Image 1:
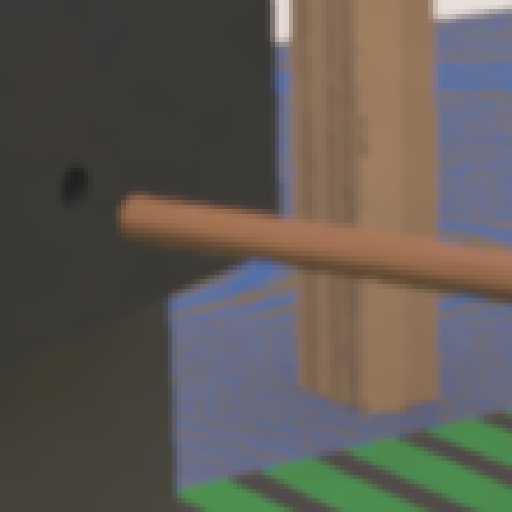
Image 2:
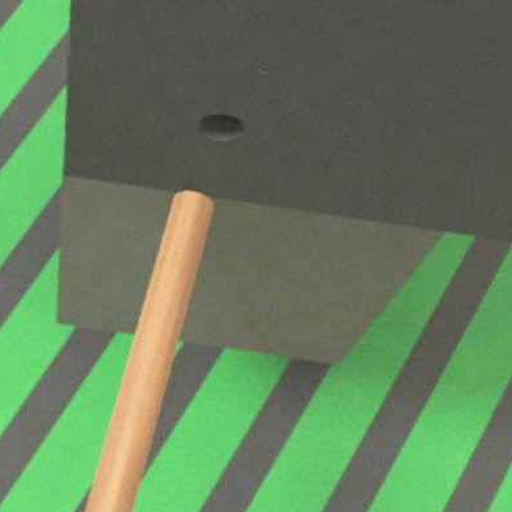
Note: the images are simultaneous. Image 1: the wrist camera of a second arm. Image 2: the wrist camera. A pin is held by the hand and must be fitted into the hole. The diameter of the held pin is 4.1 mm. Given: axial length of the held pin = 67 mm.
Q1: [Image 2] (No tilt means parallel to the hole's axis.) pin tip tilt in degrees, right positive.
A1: 8
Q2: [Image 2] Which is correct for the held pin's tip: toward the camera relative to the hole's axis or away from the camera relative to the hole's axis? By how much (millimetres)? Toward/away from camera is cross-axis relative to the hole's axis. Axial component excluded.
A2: away, 1.5 mm
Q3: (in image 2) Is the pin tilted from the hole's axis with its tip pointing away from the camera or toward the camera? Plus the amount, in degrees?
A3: away, 1°
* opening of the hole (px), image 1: x=75, y=189
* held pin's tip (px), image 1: x=134, y=219
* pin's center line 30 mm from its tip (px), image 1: x=398, y=260
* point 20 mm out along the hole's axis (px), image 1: x=254, y=210
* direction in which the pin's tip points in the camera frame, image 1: [-0.70, -0.13, 0.71]
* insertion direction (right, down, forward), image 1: [-0.79, -0.12, 0.61]
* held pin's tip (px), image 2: x=193, y=202
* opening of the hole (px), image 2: x=221, y=127
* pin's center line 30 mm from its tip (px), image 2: x=116, y=482
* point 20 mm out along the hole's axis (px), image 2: x=201, y=307
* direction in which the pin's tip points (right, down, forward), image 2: [0.26, -0.90, 0.36]
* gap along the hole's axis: 8.0 mm
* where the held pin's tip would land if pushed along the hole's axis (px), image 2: x=201, y=133
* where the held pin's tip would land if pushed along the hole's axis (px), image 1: x=65, y=210
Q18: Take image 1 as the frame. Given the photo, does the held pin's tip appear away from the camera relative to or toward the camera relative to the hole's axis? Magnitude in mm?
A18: toward, 1.2 mm
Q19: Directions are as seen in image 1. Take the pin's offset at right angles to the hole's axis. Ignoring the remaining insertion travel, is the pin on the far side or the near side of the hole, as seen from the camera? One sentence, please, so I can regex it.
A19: It is on the near side.
